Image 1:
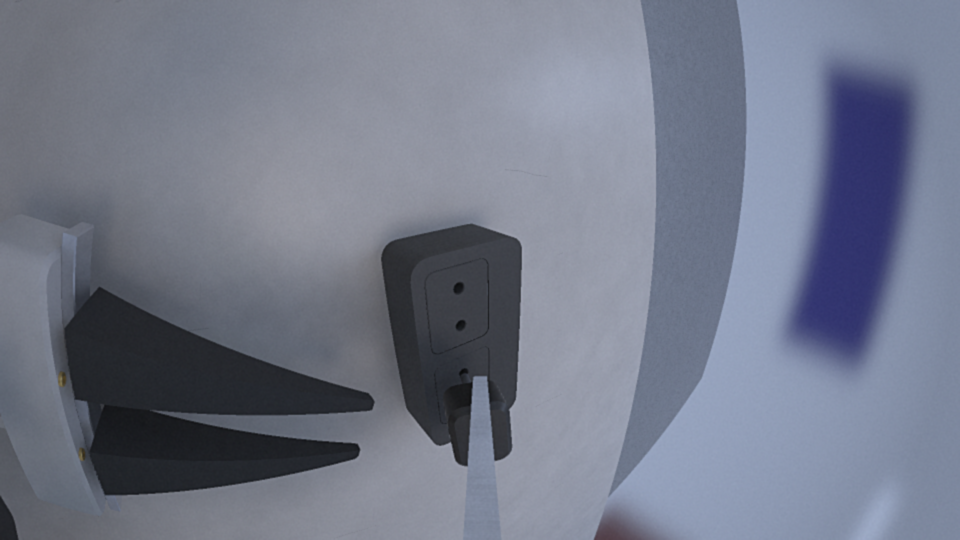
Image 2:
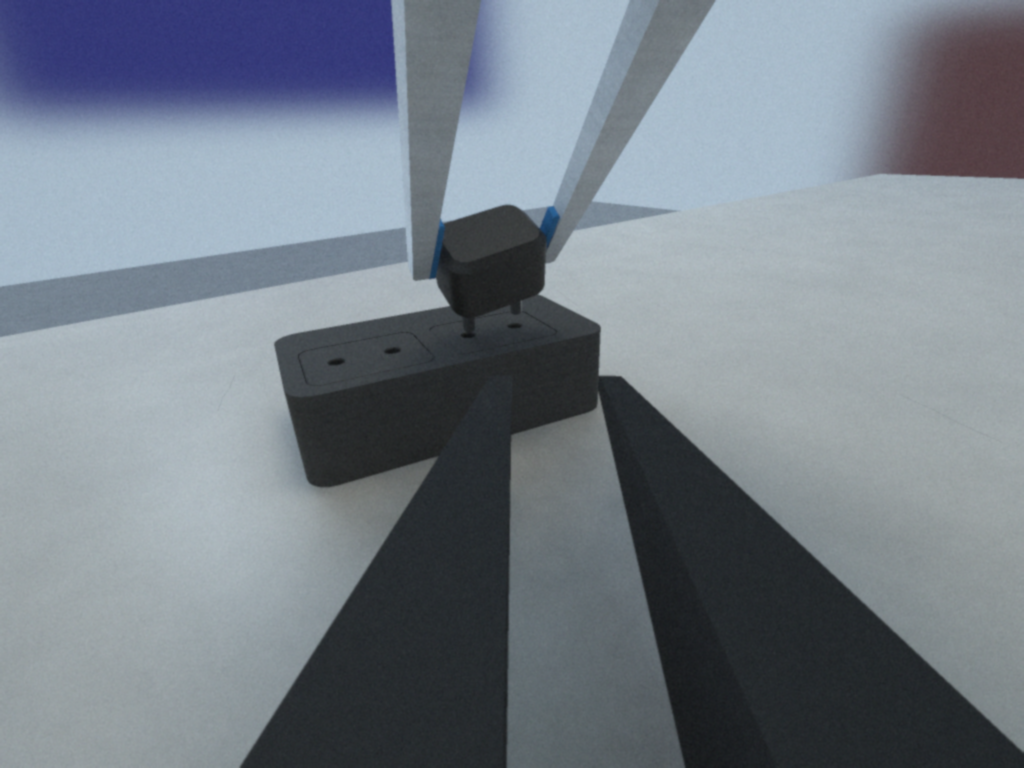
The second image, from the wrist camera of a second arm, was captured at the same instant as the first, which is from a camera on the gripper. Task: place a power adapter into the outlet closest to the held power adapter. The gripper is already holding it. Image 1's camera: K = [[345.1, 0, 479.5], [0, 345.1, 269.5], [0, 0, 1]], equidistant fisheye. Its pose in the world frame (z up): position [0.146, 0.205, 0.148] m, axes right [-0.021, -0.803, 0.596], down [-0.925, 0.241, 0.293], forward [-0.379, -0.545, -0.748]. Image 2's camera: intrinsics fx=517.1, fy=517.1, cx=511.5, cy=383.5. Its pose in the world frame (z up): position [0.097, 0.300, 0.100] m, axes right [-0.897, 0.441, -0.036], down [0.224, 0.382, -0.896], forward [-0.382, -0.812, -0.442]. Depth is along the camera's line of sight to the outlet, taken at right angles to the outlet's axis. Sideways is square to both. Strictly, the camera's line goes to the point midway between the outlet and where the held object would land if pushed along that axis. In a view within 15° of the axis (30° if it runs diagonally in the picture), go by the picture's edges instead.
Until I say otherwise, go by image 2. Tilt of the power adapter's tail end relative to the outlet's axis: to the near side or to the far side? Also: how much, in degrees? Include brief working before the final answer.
If it were straight, the power adapter would be seen about 71° from end-on
It's seen about 44° from end-on
Its tail end leans 71 - 44 = 27° to the near side, so its tip points to the far side
Answer: near side, 27°
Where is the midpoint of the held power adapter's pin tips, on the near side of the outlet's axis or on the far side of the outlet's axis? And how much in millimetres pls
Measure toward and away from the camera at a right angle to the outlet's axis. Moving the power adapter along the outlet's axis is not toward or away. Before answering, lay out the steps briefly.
Image 2: tip at (493, 320), outlet at (492, 330)
Image 1: tip at (466, 392), outlet at (464, 387)
Let g be the gap along the axis, d the offset away from image 2's camera, and s the offset to the right in image 2
s ≈ 0.5 mm
In image 2 it looks 3.6 mm out along the axis: 0.94 g + 0.35 d = 3.6
In image 1 it looks 1.4 mm across the axis (down is positive): -0.59 d + 0.81 s = 1.4
Solving: g = 4.5 mm, d = -1.7 mm
Answer: near side, 1.7 mm
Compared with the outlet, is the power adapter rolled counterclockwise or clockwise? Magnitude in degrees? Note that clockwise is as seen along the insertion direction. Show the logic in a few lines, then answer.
Across its tip, its midline runs from (464, 331) to (520, 309)
Matched to the outlet, that would run from (464, 331) to (520, 309)
So it's rolled about 0°
Answer: 0°
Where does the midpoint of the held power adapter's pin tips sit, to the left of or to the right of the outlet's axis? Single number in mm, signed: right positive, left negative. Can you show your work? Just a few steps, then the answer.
Tip at (493, 320), outlet at (492, 330)
Gap along the axis ≈ 4.5 mm
Pushed straight in, it lands at (493, 331)
Its miss has a component of 1.4 px right
Scale that way ≈ 2.68 px/mm
Offset = 1.4 / 2.68 = 0.5 mm
Answer: 0.5
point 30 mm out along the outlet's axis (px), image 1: (501, 420)
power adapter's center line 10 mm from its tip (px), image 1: (470, 403)
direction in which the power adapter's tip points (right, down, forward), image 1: [-0.20, -0.19, 0.96]
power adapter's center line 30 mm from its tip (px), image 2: (488, 254)
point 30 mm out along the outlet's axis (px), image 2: (487, 249)
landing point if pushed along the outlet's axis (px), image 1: (461, 388)
